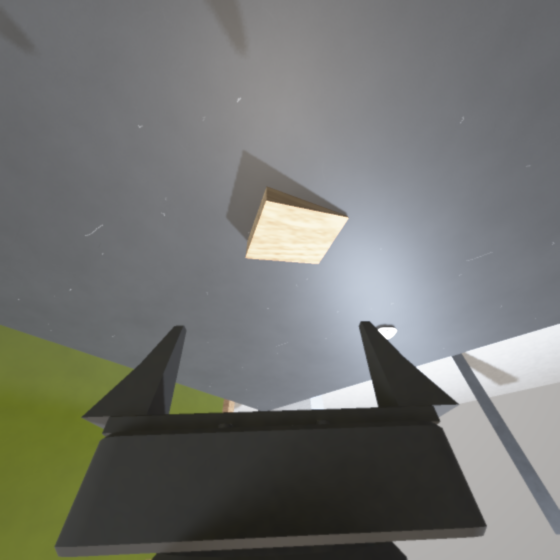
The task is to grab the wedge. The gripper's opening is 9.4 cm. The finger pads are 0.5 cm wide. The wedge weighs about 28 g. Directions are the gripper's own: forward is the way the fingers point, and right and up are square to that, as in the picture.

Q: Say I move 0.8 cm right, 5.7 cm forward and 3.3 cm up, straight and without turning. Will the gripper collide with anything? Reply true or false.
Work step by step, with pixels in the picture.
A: Path of the gripper's tip: (273, 325) to (284, 216)
Height above the table: 9.6 cm to 3.9 cm
Nothing is in the way.
Answer: false

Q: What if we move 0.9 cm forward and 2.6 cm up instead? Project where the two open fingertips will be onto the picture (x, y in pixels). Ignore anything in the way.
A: (174, 281) and (367, 277)

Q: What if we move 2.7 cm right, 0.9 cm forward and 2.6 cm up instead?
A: (230, 280) and (421, 277)
